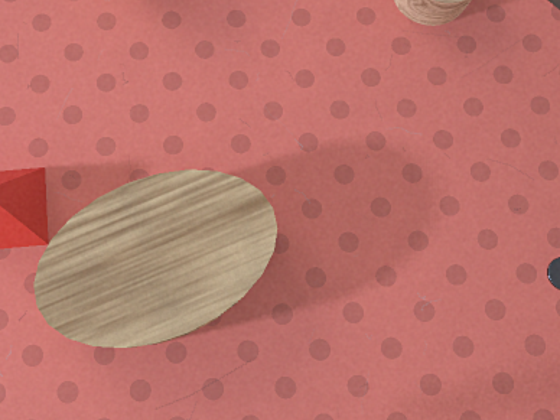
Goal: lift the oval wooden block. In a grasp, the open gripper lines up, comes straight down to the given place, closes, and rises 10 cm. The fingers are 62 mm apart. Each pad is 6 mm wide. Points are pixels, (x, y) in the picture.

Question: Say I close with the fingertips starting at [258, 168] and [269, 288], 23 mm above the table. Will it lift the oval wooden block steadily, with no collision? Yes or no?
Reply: No
